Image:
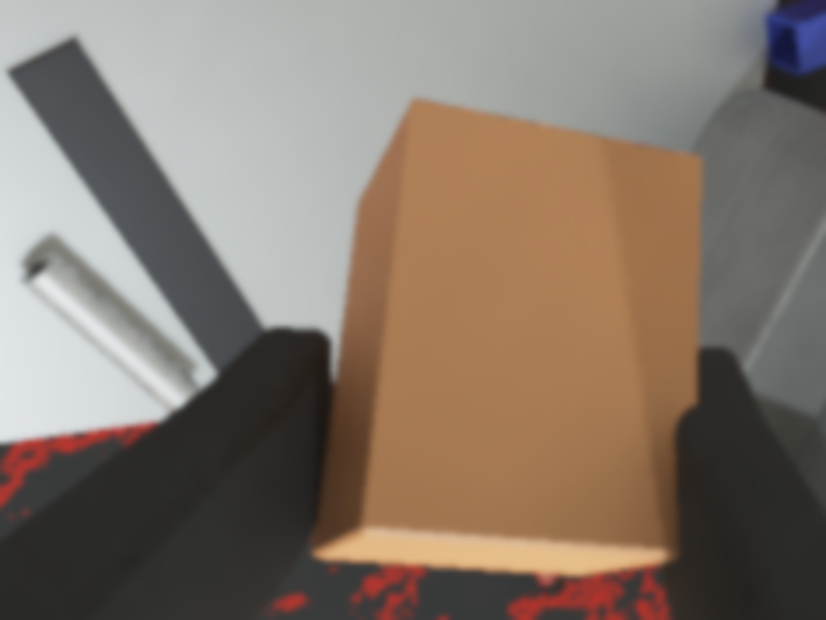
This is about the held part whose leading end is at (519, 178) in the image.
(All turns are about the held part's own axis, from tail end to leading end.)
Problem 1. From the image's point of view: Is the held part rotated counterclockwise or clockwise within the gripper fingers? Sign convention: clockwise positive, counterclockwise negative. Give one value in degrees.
+20

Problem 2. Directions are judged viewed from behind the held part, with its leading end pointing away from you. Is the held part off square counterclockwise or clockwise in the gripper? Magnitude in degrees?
clockwise, 20°

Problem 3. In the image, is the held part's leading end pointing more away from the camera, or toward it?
away
